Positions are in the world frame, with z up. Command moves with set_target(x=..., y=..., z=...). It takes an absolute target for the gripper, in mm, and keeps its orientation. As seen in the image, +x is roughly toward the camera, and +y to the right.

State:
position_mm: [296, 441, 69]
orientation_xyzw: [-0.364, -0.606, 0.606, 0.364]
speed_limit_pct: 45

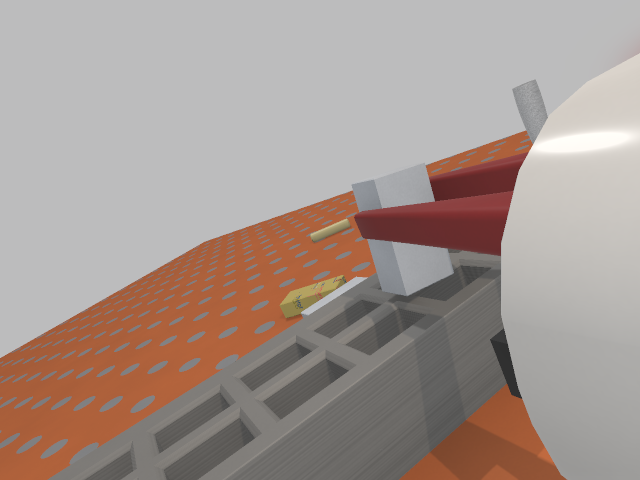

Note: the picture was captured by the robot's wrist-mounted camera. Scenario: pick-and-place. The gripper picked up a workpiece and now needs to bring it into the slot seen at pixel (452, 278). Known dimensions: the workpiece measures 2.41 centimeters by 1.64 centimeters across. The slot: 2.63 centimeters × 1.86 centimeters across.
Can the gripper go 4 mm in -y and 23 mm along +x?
set_target(x=319, y=437, z=69)
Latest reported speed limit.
45%
